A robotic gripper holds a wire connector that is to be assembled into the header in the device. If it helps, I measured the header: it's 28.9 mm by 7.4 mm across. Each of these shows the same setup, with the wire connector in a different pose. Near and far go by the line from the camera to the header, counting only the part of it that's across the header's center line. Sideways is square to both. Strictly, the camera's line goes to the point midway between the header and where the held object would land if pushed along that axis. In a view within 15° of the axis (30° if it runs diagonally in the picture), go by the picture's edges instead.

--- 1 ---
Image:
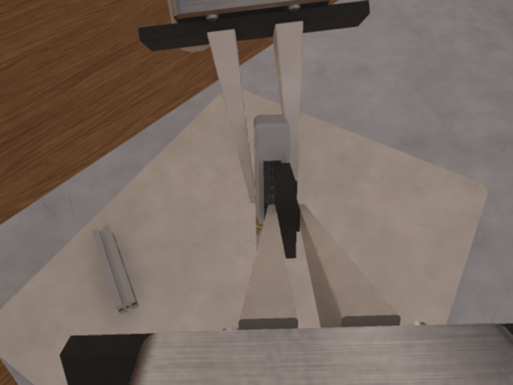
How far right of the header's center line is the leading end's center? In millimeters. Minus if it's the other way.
3.9
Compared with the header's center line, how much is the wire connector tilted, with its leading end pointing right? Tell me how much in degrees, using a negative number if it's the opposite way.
0
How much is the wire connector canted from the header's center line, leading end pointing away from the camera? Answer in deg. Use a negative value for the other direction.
3
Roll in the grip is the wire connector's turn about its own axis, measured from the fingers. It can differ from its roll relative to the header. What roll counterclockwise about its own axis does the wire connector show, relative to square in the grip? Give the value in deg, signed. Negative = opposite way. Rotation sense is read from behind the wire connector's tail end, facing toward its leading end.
0
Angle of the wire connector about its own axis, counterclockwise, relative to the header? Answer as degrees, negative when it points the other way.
0
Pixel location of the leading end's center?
(281, 194)
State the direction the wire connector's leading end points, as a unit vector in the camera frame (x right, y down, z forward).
[0.00, -0.33, 0.94]

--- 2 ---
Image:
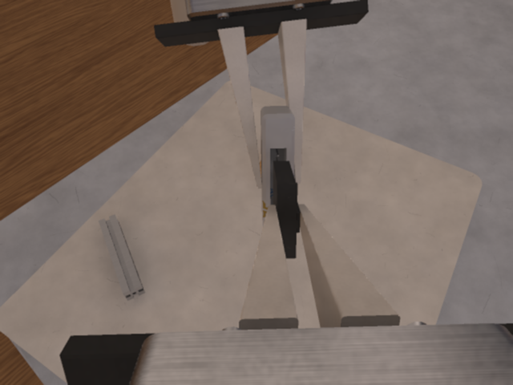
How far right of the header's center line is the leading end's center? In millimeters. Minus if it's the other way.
0.0
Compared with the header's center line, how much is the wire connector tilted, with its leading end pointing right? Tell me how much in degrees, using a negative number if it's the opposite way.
0
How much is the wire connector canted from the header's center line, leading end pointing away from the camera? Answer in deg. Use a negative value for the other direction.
0
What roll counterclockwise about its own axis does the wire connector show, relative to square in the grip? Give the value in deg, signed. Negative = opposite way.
0
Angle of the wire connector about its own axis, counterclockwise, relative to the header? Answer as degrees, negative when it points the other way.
0
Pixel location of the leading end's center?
(280, 192)
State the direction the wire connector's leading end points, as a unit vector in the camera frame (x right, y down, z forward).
[-0.02, -0.39, 0.92]

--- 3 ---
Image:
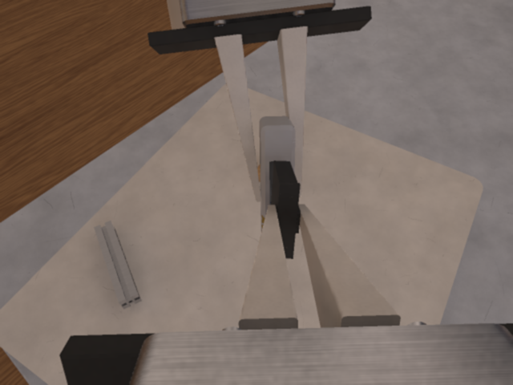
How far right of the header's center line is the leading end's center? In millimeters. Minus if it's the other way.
0.7
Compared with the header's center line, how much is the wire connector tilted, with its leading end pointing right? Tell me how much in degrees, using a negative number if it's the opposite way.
-1
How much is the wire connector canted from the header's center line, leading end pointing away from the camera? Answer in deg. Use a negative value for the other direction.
0
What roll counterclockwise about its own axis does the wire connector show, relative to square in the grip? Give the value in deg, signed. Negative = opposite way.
-4
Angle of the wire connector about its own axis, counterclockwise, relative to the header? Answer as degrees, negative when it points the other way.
-4
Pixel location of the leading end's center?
(279, 192)
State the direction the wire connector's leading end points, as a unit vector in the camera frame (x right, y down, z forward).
[-0.04, -0.39, 0.92]

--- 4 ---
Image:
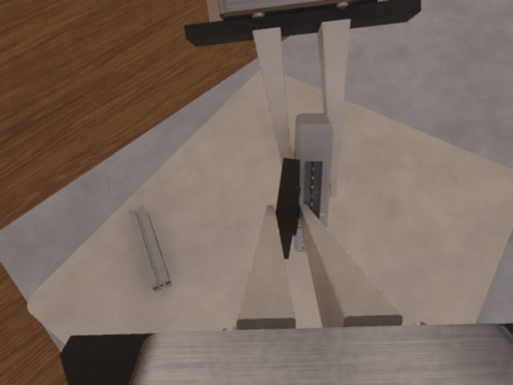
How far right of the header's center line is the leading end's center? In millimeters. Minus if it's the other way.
-10.8
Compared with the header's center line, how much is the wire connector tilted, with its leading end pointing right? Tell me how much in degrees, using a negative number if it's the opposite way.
2
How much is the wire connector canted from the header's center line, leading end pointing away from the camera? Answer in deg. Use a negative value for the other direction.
-2
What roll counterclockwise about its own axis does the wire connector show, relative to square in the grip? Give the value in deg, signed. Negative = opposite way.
-7
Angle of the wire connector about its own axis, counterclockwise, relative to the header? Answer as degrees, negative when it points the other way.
-7
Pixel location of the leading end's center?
(286, 188)
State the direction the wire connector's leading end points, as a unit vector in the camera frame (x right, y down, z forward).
[0.09, -0.46, 0.89]

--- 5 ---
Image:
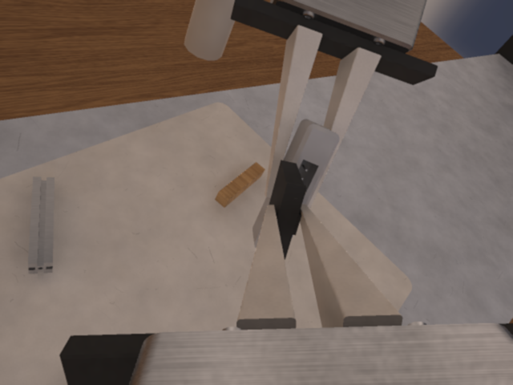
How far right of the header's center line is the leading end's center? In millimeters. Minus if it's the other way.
-6.3
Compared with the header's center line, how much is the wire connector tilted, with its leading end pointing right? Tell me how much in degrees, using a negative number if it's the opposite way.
5
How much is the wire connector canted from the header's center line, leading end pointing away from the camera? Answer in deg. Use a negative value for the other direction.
-4
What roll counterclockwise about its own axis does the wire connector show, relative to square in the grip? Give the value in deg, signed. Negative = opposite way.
-14
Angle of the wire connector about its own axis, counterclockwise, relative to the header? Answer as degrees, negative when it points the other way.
11
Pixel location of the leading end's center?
(280, 192)
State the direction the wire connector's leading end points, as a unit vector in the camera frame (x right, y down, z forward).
[-0.02, -0.39, 0.92]

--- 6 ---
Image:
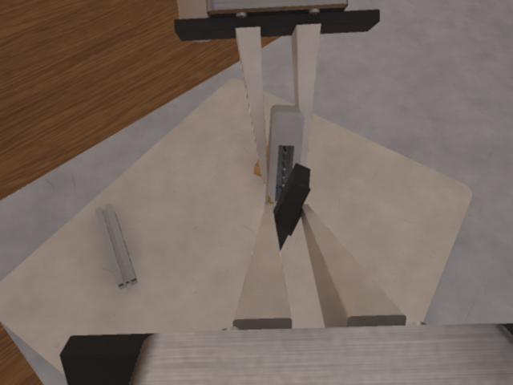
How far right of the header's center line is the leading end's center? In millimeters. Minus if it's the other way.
0.0
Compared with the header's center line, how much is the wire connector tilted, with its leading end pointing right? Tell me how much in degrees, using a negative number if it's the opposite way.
8
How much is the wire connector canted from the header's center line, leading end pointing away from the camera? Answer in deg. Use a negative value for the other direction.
5
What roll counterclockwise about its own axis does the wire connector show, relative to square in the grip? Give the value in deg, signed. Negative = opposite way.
-24
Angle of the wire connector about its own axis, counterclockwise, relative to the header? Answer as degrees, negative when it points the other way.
-20
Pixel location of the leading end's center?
(289, 194)
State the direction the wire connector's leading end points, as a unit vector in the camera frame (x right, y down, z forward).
[0.14, -0.33, 0.93]
